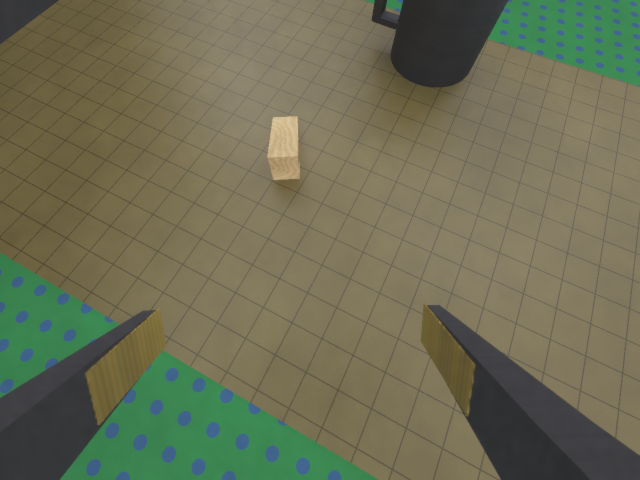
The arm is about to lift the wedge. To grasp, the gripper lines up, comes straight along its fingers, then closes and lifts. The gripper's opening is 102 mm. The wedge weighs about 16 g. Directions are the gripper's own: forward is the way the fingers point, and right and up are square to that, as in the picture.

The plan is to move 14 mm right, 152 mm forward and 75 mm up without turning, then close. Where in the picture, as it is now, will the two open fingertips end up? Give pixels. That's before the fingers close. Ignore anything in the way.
(260, 151) and (379, 150)

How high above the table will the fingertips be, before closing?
14 mm

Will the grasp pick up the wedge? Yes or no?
Yes
